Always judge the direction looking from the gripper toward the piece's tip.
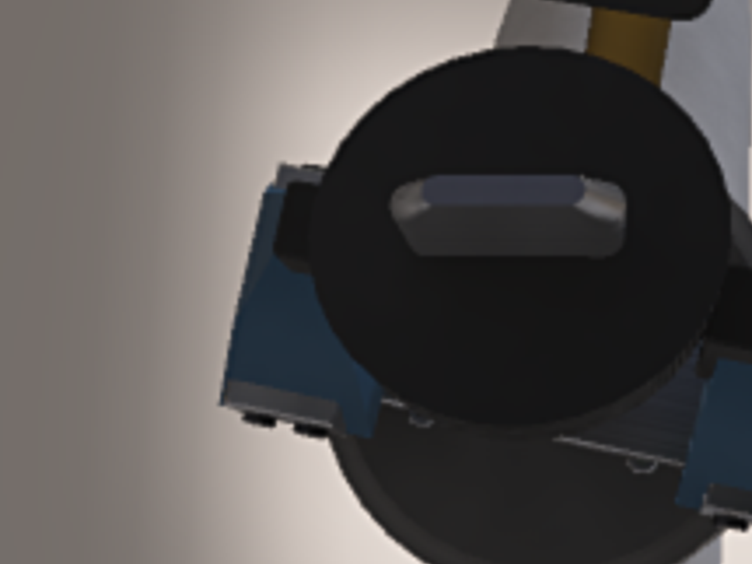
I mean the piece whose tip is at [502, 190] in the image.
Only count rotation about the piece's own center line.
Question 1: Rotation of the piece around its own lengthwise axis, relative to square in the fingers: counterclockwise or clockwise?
clockwise
